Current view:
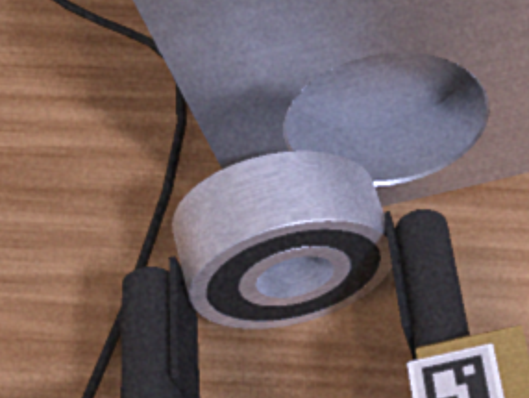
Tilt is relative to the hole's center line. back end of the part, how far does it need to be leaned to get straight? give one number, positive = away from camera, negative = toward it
-4°
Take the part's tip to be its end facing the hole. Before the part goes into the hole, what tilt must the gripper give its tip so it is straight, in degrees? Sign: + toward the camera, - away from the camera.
-4°
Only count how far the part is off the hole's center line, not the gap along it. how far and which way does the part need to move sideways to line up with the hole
28.2 mm right
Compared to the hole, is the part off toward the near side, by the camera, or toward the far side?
Toward the far side, 11.8 mm.
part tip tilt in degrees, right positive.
-5
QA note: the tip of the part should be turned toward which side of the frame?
Right
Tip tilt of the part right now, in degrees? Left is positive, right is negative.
+5°
